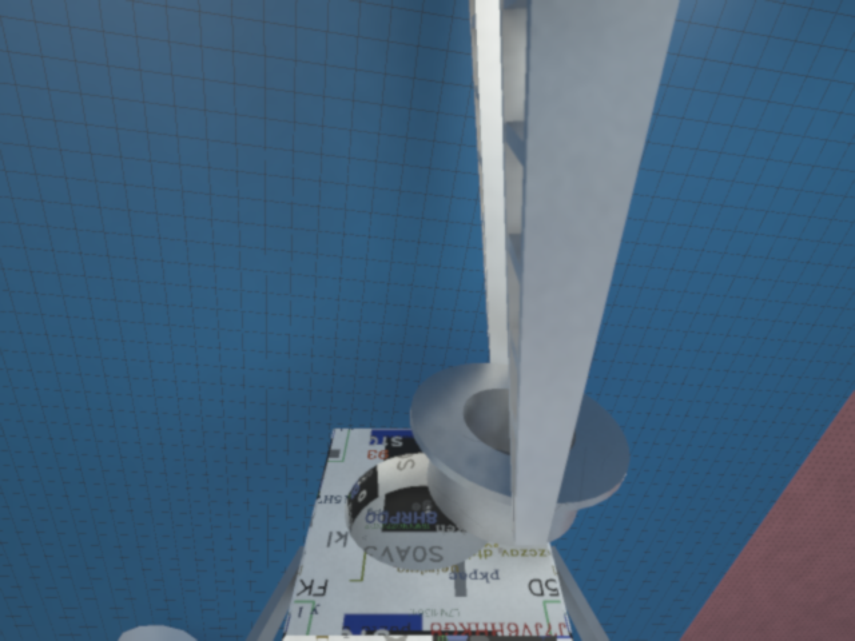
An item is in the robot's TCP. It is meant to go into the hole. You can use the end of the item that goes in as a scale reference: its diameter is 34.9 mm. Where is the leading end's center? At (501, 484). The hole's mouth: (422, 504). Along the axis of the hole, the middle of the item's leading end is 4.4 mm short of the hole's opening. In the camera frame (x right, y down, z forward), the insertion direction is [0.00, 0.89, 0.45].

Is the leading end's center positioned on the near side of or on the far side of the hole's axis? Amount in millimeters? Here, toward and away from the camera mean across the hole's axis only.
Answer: far side, 3 mm
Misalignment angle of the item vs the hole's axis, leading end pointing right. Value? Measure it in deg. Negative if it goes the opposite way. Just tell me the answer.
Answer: -8.6
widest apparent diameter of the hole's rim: 155 px
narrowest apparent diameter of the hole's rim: 116 px
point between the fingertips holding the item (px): (512, 444)
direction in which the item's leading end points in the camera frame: [-0.15, 0.88, 0.45]
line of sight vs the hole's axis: 44.8°
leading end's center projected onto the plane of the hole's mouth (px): (500, 498)
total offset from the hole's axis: 18 mm
